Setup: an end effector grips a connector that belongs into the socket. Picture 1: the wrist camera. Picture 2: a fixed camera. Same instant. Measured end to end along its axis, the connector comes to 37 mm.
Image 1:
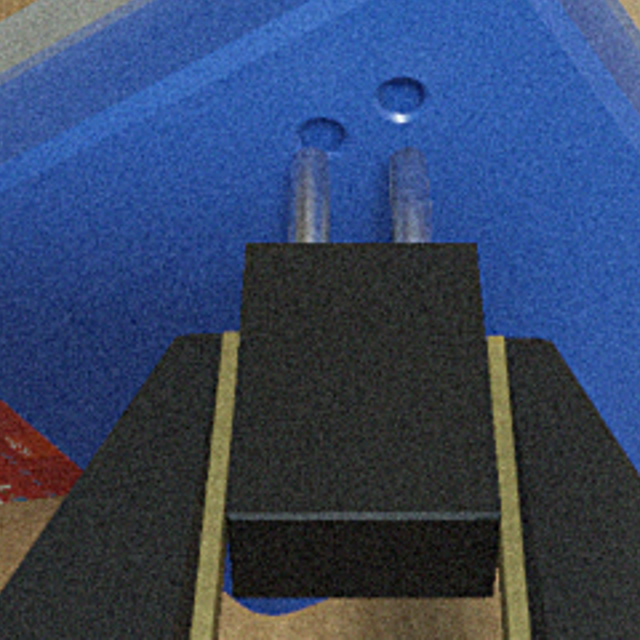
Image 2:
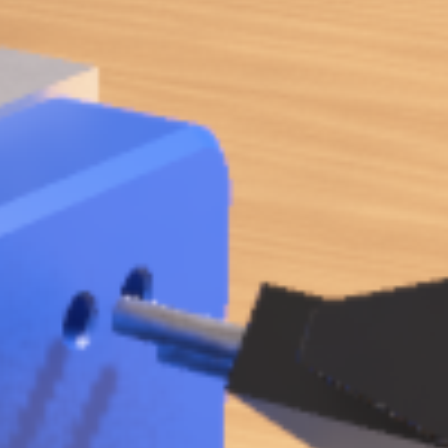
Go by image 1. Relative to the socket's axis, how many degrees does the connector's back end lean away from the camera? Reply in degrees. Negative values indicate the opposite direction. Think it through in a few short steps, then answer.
If it were straight, the connector would be seen about 41° from end-on
It's seen about 42° from end-on
Its back end leans 42 - 41 = 1° further from the camera, so its leading end points nearer to the camera
=> 1
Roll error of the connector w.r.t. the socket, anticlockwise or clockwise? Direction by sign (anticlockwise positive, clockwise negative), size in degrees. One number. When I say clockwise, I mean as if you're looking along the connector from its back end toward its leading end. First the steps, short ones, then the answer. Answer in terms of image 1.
Across its leading end, its midline runs from [292, 161] to [426, 161]
Matched to the socket, that would run from [303, 188] to [416, 133]
So it's rolled about 33° clockwise
=> -33
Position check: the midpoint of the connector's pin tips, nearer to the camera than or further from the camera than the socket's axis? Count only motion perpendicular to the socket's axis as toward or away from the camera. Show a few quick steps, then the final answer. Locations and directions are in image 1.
Image 1: leading end at [359, 161], socket at [361, 119]
Image 2: leading end at [144, 330], socket at [108, 307]
Let g be the gap along the axis, d the offset away from image 1's camera, and s the offset to the right in image 1
s ≈ -0.1 mm
In image 1 it looks 3.4 mm out along the axis: 0.64 g + 0.77 d = 3.4
In image 2 it looks 3.2 mm out along the axis: 0.85 g - 0.1 d + 0.52 s = 3.2
Solving: g = 4.0 mm, d = 1.1 mm
=> further
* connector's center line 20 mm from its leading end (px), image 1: [361, 350]
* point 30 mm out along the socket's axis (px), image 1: [358, 401]
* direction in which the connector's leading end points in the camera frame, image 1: [-0.01, -0.60, 0.80]
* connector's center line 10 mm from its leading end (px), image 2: [250, 357]
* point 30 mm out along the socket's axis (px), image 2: [429, 382]
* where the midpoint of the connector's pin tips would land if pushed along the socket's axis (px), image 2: [103, 320]
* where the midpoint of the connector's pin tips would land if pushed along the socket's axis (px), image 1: [359, 130]
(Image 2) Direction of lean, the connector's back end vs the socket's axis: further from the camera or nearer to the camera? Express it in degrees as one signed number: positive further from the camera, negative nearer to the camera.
1
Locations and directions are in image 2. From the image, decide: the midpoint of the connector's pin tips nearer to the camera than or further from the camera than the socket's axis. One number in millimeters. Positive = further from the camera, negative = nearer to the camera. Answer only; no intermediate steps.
-0.3
